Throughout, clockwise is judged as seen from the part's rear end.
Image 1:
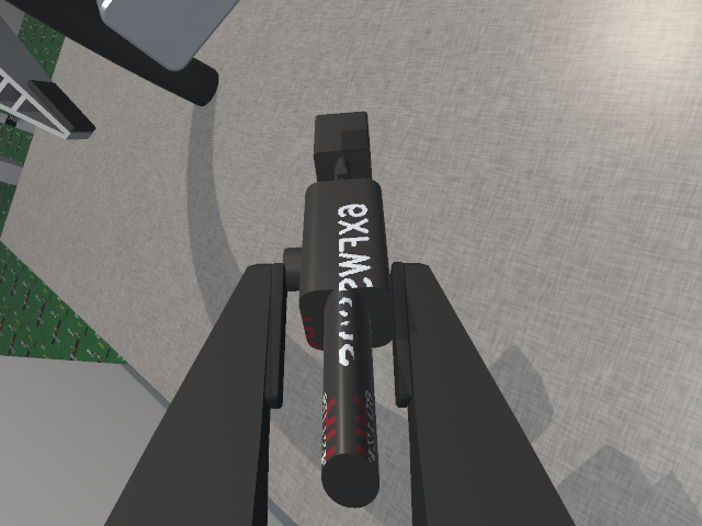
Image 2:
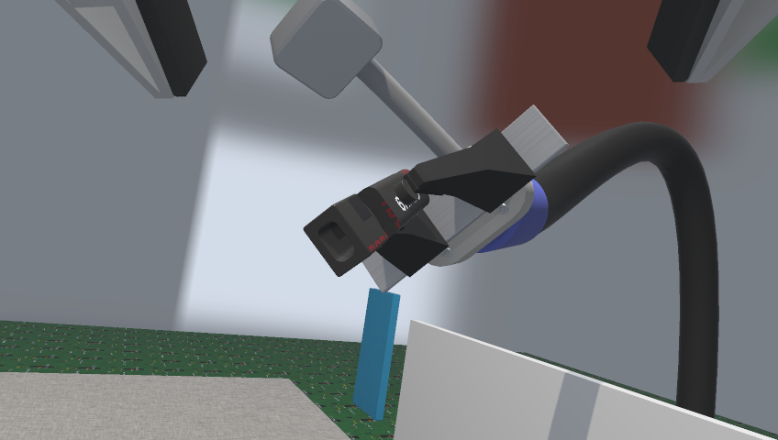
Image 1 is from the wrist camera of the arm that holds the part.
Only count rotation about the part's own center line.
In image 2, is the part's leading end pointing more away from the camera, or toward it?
toward

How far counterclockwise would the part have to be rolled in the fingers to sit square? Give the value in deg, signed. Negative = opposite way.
-5
